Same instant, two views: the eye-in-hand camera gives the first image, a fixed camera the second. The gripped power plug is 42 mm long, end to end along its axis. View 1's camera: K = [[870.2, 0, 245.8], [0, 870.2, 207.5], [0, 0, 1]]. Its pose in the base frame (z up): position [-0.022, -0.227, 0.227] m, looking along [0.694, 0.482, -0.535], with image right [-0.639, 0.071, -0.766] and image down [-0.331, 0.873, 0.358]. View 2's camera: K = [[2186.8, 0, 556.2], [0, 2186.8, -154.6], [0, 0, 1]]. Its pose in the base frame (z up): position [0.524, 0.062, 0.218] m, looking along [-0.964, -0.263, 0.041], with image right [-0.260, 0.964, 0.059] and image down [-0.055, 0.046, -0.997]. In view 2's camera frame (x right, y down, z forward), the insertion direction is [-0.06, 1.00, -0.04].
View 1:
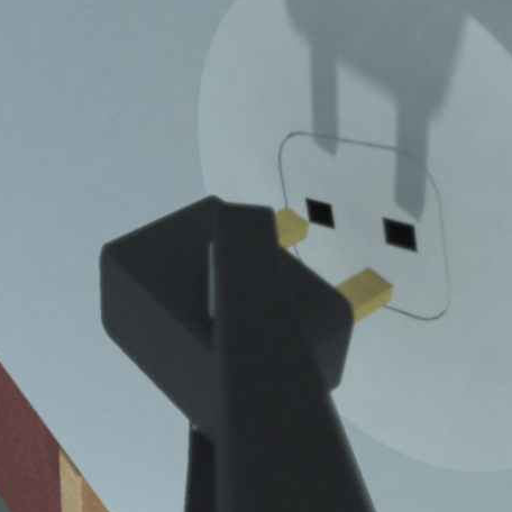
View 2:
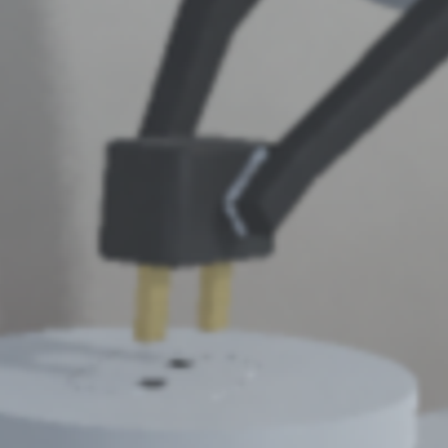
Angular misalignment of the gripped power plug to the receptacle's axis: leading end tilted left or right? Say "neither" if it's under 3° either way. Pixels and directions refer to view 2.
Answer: neither
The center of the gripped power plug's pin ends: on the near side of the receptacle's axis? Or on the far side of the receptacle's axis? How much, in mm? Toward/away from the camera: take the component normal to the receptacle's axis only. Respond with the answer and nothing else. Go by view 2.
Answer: 1.3 mm to the far side
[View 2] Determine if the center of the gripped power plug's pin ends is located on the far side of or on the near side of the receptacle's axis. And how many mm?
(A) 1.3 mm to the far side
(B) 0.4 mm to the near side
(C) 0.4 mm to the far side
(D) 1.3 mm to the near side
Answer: A
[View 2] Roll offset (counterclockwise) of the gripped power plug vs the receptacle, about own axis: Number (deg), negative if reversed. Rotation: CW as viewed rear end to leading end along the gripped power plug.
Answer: -23
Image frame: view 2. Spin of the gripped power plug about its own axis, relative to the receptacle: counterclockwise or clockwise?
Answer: clockwise
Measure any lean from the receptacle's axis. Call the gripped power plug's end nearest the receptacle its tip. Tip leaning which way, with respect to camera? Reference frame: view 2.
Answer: Toward the camera.
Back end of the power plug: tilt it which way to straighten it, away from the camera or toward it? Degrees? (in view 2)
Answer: Toward the camera, 2°
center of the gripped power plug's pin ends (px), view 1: [338, 251]
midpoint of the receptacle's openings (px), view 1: [357, 223]
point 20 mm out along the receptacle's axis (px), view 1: [282, 263]
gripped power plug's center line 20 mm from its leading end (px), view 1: [261, 294]
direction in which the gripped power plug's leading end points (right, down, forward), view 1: [0.75, -0.36, 0.56]
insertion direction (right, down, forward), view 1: [0.77, -0.36, 0.53]
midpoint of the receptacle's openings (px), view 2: [166, 373]
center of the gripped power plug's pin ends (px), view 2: [181, 336]
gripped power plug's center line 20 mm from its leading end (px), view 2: [188, 243]
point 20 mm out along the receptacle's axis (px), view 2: [172, 280]
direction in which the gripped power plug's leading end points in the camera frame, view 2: [-0.06, 1.00, -0.07]
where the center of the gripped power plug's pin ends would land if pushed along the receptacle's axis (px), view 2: [178, 372]
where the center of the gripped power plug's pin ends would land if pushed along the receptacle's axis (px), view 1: [366, 235]
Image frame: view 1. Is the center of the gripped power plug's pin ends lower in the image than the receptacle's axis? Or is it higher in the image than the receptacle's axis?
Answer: lower
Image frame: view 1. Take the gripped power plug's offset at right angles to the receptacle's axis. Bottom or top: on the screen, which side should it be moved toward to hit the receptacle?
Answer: top
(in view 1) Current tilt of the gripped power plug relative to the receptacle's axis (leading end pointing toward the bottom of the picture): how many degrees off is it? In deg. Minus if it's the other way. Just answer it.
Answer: -1
